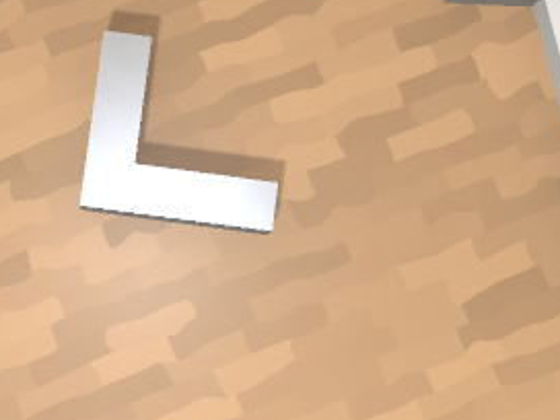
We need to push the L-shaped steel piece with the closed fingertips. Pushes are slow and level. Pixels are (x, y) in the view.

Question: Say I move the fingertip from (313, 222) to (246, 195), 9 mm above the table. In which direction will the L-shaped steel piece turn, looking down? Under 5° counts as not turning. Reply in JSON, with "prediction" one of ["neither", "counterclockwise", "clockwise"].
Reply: {"prediction": "neither"}

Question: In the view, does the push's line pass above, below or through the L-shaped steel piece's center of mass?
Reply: Through it

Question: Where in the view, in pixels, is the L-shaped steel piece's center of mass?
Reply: (154, 158)
